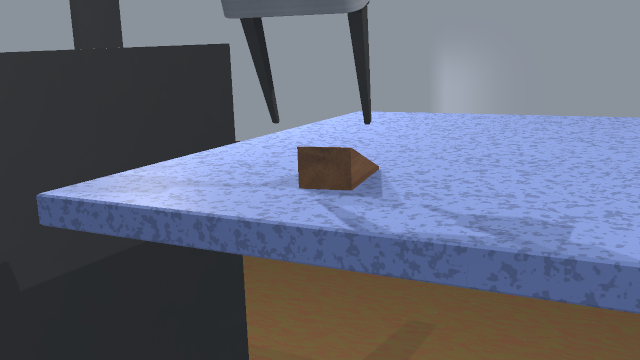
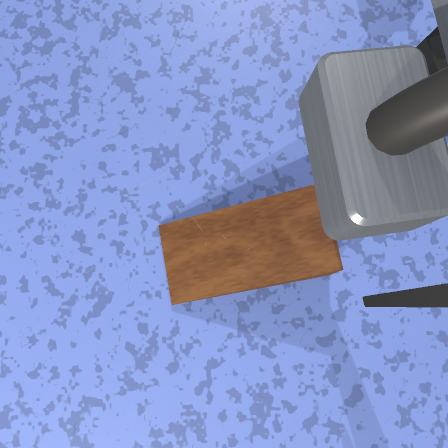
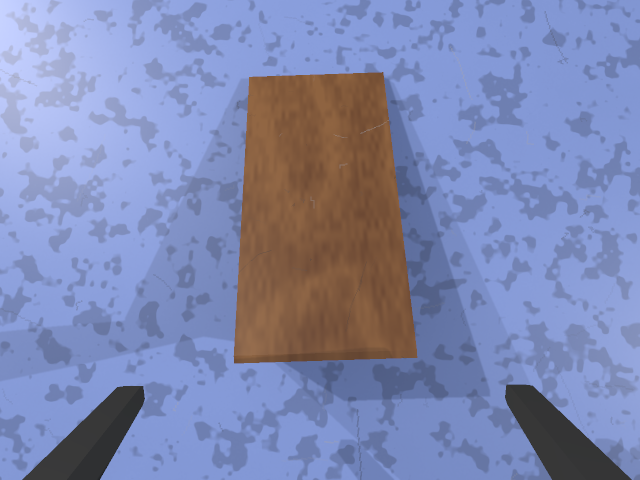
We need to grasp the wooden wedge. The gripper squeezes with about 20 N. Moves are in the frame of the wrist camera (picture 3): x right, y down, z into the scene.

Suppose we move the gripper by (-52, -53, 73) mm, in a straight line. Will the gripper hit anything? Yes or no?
Yes

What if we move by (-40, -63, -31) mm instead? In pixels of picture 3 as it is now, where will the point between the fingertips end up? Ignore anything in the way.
(55, 34)

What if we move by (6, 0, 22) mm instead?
(346, 363)

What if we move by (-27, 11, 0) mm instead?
(198, 440)

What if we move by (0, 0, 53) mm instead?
(322, 338)

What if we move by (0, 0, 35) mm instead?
(323, 351)
